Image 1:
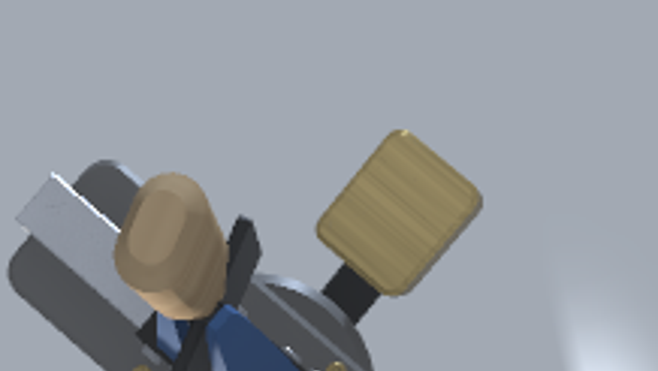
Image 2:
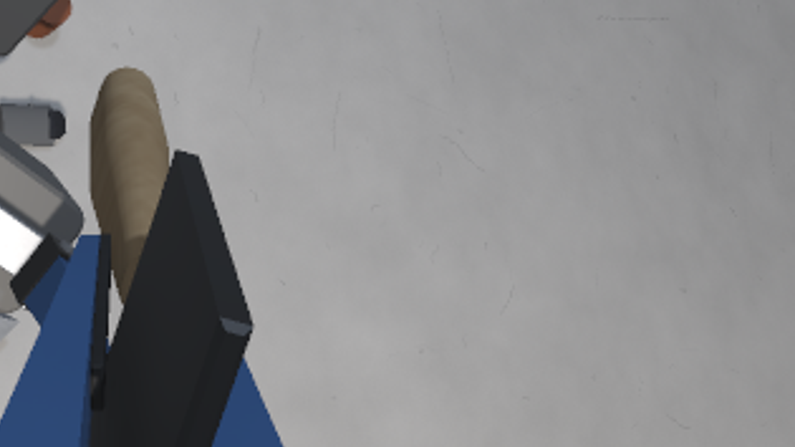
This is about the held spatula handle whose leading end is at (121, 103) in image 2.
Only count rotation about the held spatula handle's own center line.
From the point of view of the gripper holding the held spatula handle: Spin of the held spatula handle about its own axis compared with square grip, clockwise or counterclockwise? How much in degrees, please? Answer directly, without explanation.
Clockwise, 17 degrees
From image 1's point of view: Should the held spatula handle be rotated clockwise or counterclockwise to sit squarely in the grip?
Clockwise
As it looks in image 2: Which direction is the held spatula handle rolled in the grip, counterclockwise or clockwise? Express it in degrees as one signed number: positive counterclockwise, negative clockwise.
-17
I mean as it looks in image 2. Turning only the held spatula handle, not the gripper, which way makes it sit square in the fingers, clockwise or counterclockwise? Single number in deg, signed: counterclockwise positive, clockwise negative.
17
